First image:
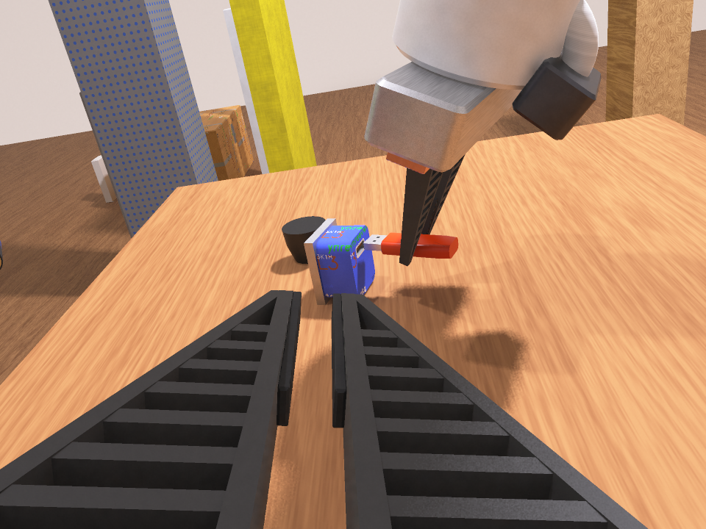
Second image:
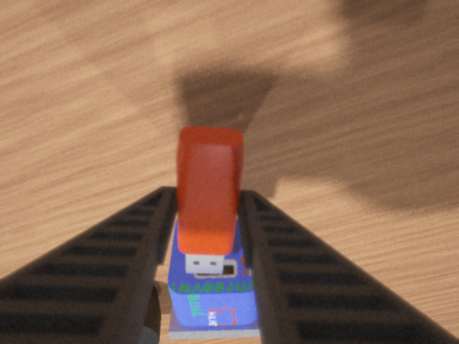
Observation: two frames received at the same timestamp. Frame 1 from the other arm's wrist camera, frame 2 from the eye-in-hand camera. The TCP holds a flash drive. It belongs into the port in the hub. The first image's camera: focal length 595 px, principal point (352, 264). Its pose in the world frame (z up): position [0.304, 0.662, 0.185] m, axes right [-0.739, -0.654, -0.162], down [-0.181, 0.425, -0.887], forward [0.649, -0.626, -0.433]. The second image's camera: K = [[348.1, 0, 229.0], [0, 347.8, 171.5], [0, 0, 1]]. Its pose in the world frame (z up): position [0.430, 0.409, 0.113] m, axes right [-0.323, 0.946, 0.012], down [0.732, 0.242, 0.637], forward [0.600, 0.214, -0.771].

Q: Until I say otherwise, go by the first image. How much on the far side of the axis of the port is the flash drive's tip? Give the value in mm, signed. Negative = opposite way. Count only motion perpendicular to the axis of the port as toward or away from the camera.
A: 2
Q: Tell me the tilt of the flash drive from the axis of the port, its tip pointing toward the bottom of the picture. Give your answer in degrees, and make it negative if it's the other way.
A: -3.2
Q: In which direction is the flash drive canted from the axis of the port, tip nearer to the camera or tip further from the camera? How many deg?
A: 5.6° further
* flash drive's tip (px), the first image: (368, 242)
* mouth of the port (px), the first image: (360, 248)
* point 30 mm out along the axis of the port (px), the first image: (409, 248)
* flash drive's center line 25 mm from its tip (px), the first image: (407, 244)
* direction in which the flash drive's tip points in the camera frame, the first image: [-0.88, -0.08, 0.47]
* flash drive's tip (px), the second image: (204, 268)
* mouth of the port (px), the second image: (215, 268)
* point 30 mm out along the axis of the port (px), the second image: (209, 207)
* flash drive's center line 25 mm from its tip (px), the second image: (207, 215)
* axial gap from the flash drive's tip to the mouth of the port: 4 mm
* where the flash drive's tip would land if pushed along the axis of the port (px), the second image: (205, 274)
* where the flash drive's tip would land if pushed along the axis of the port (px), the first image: (361, 242)
